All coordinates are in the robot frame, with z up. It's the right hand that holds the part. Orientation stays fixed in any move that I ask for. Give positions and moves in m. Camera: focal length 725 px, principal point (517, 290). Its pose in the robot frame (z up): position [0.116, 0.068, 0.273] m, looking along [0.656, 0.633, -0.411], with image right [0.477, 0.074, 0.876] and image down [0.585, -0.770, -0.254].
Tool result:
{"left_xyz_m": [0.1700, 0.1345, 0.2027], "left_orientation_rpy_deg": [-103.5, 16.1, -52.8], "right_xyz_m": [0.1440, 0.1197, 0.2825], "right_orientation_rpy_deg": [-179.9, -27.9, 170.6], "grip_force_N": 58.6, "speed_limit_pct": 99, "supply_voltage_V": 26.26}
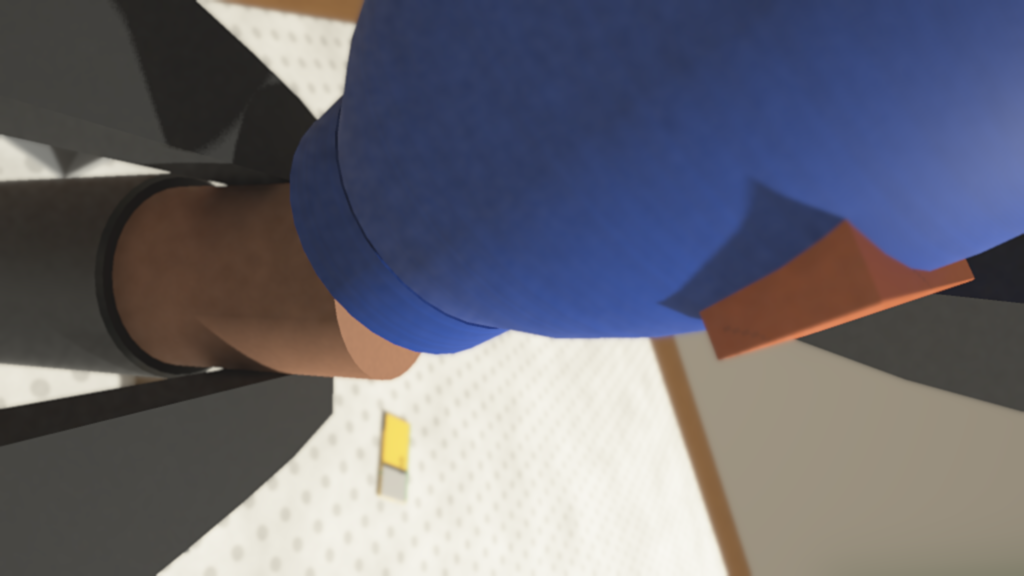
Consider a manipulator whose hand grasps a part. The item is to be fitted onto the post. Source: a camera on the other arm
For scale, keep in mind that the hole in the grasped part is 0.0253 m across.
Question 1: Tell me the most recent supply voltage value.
26.26 V

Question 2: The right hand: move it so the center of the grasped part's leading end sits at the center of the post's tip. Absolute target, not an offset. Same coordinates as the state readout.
[0.1524, 0.1218, 0.2730]

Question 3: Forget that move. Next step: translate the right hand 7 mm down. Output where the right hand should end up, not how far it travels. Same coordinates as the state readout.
[0.1440, 0.1197, 0.2755]
